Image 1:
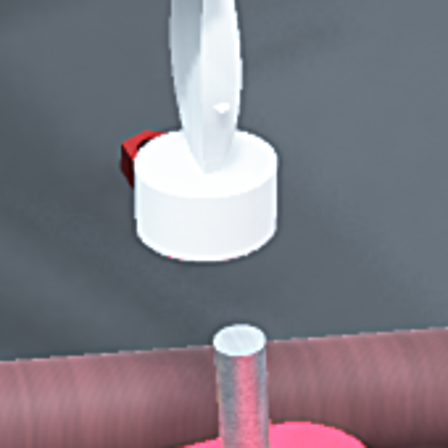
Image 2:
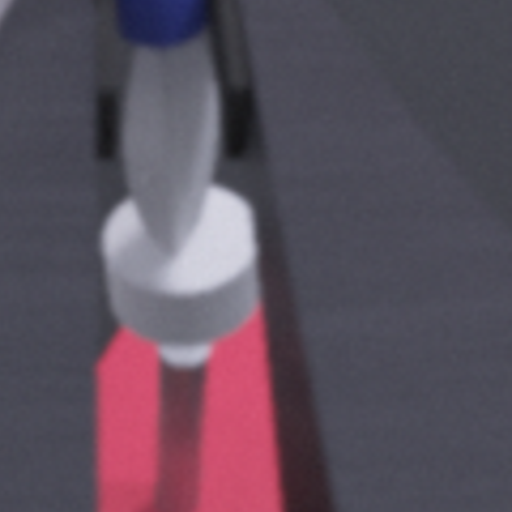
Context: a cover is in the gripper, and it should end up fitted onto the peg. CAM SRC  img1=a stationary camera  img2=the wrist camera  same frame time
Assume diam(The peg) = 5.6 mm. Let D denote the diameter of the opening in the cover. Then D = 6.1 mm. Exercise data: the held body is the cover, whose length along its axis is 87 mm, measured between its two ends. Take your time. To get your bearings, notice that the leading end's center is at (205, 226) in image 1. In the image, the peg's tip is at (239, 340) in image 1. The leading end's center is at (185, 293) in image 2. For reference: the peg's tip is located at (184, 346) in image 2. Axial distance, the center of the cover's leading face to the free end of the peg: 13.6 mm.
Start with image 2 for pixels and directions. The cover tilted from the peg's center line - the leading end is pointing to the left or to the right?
right
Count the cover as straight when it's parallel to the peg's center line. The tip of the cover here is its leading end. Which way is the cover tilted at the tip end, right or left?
Right
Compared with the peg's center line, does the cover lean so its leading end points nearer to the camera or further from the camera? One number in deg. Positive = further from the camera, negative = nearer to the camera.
1
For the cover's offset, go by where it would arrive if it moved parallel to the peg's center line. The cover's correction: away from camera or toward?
Away from the camera.
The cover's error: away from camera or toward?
Toward the camera.
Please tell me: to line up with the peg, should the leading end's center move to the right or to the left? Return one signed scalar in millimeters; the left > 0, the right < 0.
-0.1
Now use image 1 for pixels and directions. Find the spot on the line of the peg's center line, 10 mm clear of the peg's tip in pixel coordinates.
(234, 270)
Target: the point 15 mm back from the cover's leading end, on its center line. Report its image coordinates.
(205, 109)
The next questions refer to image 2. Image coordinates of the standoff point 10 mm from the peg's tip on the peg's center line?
(187, 284)
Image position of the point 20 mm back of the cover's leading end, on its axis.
(173, 148)
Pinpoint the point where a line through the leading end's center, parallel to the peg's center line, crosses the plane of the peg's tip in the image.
(182, 379)
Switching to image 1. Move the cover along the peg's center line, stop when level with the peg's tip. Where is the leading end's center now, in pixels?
(212, 321)
